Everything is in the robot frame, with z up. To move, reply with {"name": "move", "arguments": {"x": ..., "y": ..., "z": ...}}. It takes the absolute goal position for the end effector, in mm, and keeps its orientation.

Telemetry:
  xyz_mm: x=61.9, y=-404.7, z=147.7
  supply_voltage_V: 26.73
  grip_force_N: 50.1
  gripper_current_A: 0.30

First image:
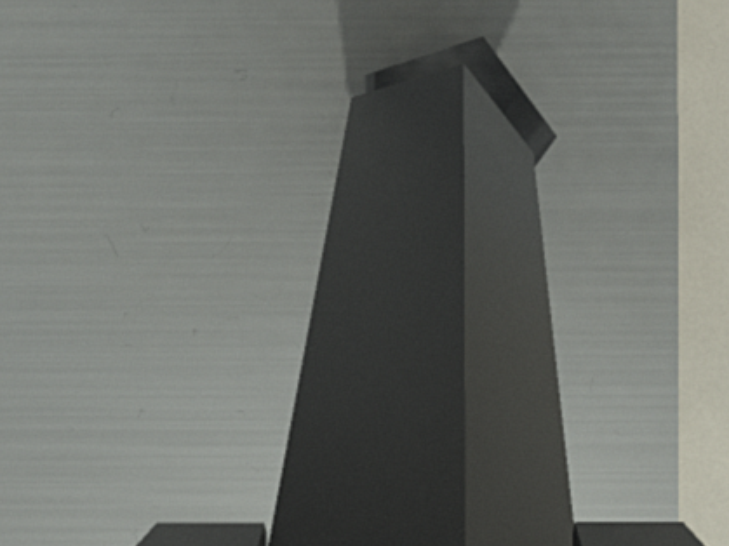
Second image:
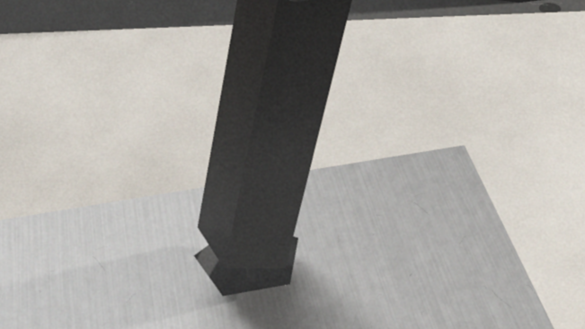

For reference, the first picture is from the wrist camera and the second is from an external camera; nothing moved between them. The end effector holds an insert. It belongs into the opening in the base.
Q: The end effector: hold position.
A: {"name": "move", "arguments": {"x": 61.9, "y": -404.7, "z": 147.7}}
